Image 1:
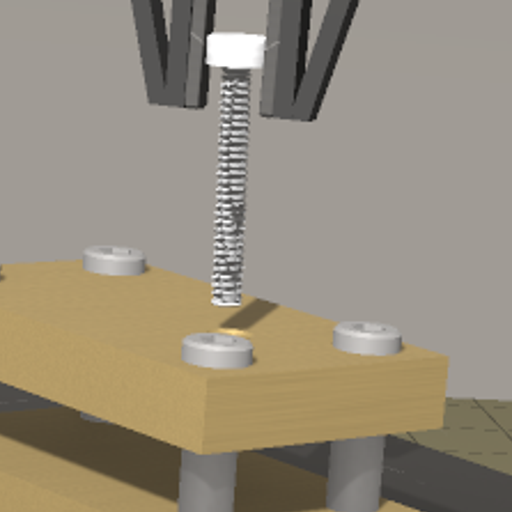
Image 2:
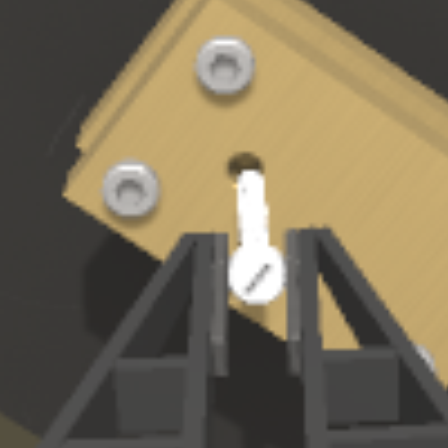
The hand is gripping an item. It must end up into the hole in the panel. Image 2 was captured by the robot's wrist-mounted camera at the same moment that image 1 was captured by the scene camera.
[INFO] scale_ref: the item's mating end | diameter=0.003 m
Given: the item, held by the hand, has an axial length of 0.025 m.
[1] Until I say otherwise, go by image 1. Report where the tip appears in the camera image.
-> (226, 304)
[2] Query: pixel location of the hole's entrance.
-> (230, 333)
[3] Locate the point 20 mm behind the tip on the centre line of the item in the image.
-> (236, 87)
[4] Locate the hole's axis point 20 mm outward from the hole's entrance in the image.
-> (246, 118)
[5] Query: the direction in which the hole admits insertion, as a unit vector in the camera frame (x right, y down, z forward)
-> [-0.09, 0.95, 0.30]
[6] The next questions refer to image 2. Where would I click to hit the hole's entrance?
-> (244, 171)
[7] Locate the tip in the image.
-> (249, 182)
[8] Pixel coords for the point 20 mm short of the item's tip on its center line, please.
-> (255, 260)
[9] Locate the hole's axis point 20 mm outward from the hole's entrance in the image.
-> (242, 245)
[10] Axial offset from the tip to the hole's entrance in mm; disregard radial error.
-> 3 mm
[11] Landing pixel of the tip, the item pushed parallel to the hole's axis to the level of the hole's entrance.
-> (250, 172)
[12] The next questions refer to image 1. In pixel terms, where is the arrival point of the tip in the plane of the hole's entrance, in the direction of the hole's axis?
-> (224, 332)
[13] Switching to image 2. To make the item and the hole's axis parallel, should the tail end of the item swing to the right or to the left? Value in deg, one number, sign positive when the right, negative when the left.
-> -2
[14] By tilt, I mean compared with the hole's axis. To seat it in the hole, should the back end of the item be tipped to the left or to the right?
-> left
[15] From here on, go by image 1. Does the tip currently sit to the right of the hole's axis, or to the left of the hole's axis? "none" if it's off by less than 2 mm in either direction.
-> none
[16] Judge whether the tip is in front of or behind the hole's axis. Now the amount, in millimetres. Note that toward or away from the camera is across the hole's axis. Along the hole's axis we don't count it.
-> 0 mm
